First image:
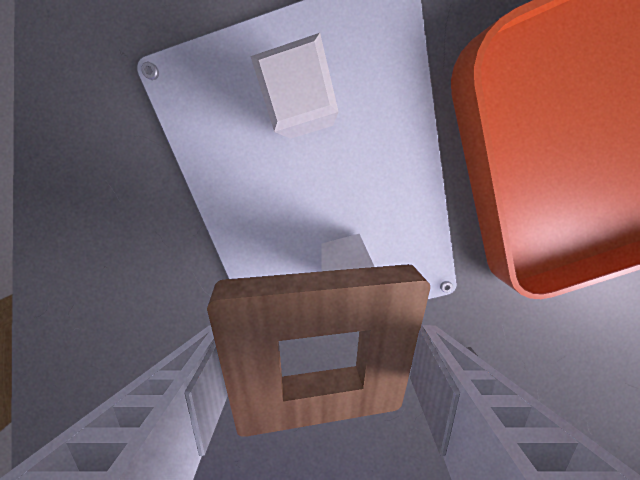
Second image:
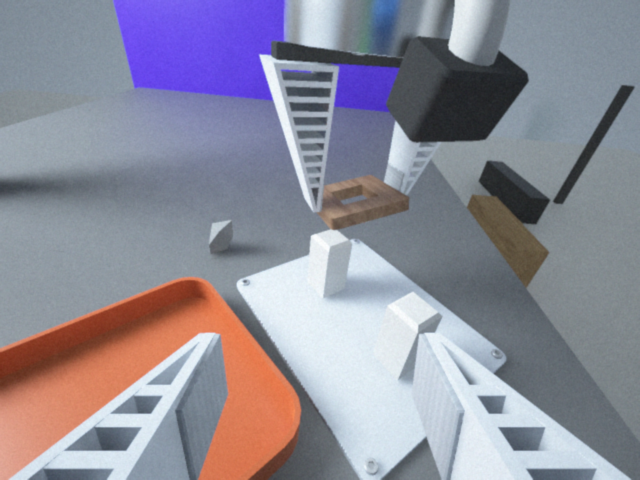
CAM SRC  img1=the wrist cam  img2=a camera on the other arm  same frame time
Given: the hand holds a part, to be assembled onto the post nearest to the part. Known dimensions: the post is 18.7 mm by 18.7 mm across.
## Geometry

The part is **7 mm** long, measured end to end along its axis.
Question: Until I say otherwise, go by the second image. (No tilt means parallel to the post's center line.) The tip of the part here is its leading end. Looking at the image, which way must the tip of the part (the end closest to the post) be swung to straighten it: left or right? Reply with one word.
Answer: left

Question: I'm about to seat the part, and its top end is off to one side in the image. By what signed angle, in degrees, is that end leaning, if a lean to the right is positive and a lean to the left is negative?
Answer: -12°

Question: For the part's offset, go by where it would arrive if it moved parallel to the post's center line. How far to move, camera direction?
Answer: 5.4 mm toward the camera.

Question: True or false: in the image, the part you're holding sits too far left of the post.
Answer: False

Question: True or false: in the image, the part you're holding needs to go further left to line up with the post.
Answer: True

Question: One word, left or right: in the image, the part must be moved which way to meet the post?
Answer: left

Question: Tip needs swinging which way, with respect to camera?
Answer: Away from the camera.

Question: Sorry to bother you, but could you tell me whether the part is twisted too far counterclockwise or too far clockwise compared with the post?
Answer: Clockwise

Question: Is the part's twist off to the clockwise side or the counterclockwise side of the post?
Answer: clockwise
